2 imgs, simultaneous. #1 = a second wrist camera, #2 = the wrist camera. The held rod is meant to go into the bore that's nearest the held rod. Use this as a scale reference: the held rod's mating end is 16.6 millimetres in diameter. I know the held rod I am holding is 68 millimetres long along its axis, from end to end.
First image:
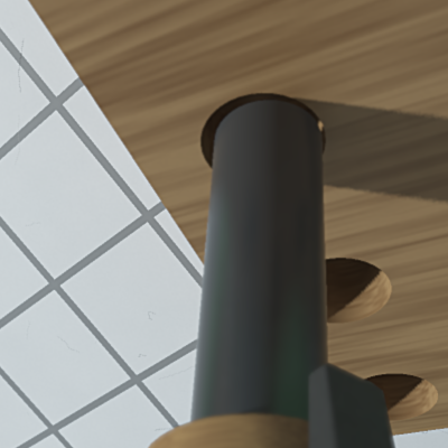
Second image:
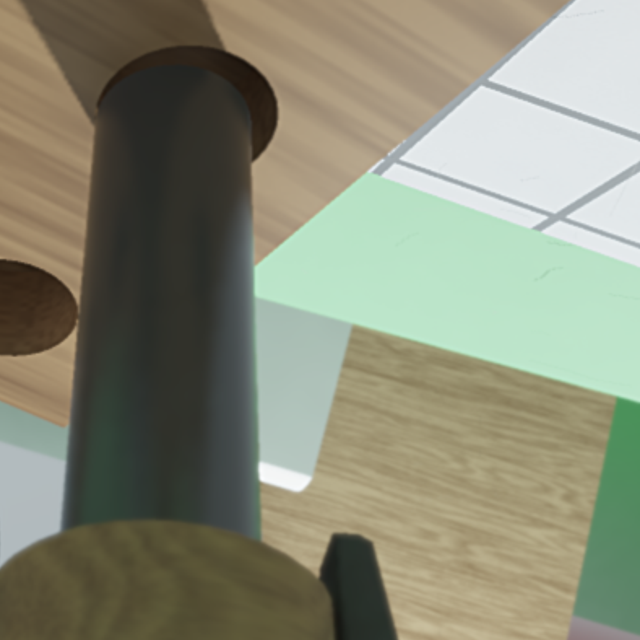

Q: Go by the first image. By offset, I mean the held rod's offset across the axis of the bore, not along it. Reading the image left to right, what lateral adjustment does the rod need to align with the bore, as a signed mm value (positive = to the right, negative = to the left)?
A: -0.9 mm

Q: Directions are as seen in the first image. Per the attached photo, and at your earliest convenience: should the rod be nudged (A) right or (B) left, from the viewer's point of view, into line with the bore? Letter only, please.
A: B

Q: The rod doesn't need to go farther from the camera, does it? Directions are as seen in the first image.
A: Yes, it does.

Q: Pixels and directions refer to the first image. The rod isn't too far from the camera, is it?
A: No, it isn't.

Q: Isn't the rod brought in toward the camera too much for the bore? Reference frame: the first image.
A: Yes
